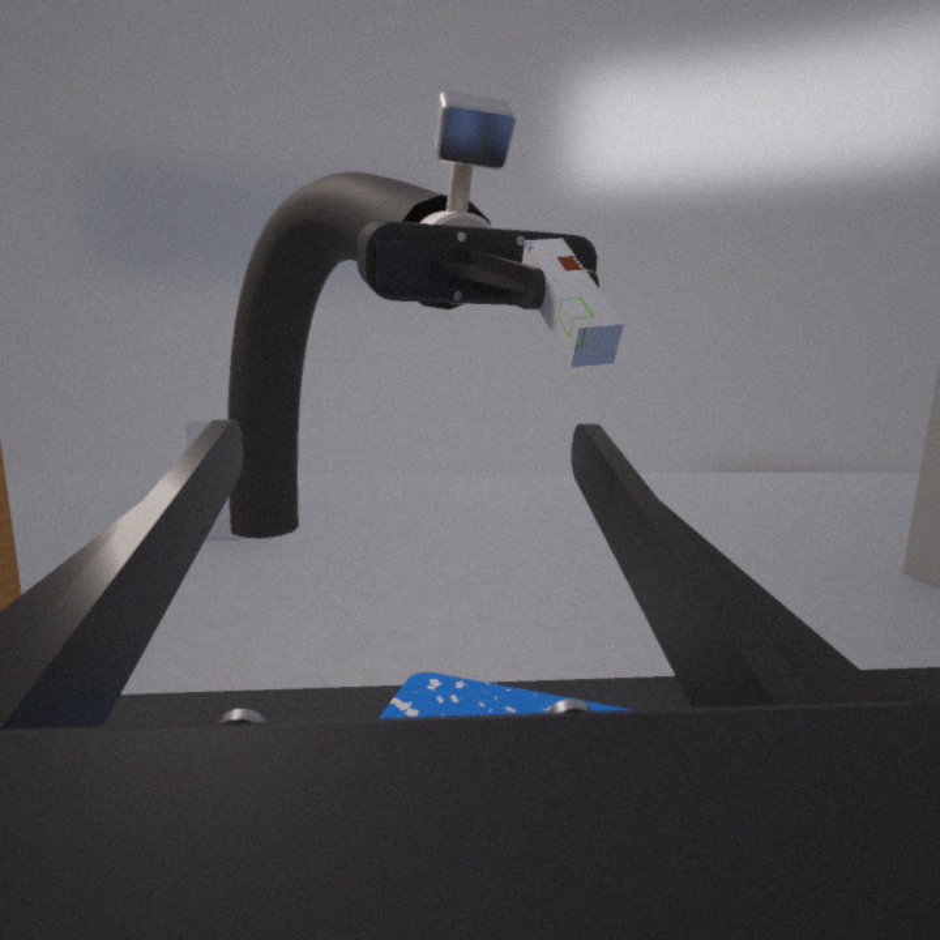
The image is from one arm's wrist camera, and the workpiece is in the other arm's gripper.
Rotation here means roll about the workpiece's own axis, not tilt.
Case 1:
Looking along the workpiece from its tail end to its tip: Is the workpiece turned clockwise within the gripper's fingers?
Yes
